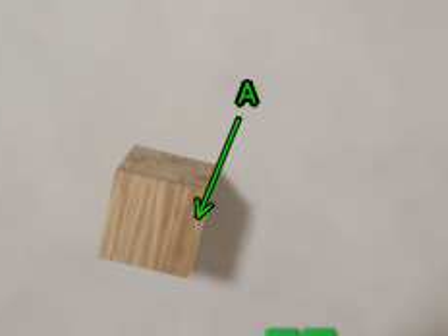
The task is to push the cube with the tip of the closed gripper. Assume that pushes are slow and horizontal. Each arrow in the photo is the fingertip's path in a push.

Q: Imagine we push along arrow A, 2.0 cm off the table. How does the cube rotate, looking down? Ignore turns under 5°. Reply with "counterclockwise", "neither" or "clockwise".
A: clockwise
